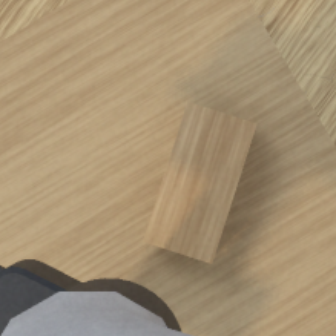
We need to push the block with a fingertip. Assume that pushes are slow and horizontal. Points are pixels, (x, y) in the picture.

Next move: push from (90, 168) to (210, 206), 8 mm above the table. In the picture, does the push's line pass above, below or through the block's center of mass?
Below it

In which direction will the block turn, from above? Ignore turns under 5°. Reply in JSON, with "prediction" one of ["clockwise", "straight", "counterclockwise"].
{"prediction": "counterclockwise"}
